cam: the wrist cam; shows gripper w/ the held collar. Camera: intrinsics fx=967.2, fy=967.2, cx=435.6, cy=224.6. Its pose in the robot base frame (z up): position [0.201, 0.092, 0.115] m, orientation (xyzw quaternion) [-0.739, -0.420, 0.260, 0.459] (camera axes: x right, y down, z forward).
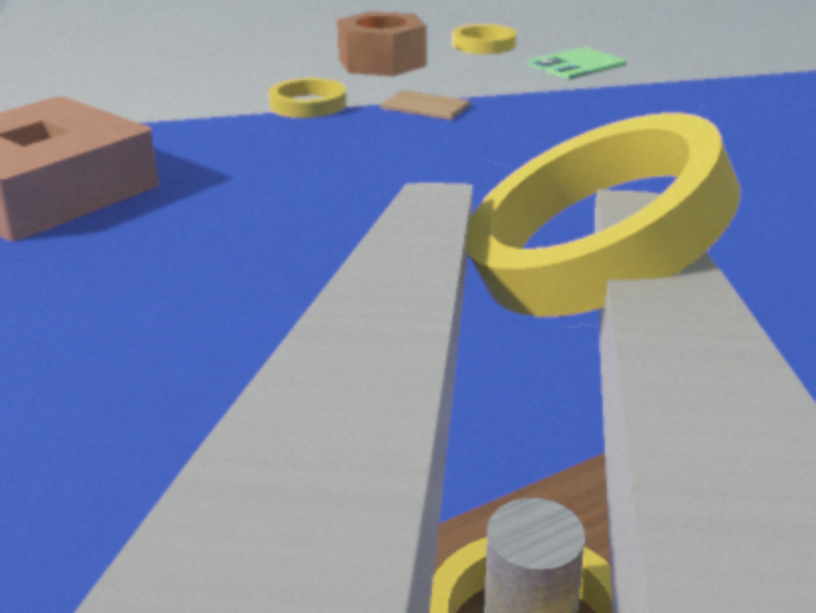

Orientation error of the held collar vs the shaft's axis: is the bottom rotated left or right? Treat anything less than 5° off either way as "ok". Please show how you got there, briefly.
Bottom at (609, 234)
10 mm back along its center line: (570, 151)
If it were straight, that would be at (617, 142)
The difference has a component of 46.6 px left
At about 10.38 px/mm, that's 46.6 / 10.38 = 4.5 mm
Its rear end leans asin(4.5 / 10) = 27° that way, so its bottom points right
Final answer: right

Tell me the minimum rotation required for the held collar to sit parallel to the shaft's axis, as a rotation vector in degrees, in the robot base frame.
[-22, 15, 0]

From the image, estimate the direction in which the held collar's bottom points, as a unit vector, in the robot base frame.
[0.26, 0.37, -0.89]

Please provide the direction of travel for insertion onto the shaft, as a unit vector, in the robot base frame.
[0.00, 0.00, -1.00]

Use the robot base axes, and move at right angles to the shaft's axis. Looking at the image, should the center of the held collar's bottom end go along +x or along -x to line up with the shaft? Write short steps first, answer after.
Move right ≈ -5.5 mm, along [0.65, 0.76, 0.00]
Move to the far side ≈ -0.4 mm, along [-0.76, 0.65, 0.00]
x: -5.5 × 0.65 + -0.4 × -0.76 = -3.3 mm
Final answer: -x
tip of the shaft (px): (535, 532)
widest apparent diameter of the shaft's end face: 98 px
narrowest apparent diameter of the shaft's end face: 70 px
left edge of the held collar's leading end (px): (489, 275)
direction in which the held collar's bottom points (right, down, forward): [0.45, 0.81, 0.37]
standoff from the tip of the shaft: 40.7 mm
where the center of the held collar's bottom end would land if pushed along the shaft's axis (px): (582, 535)
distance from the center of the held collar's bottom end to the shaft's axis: 5.5 mm
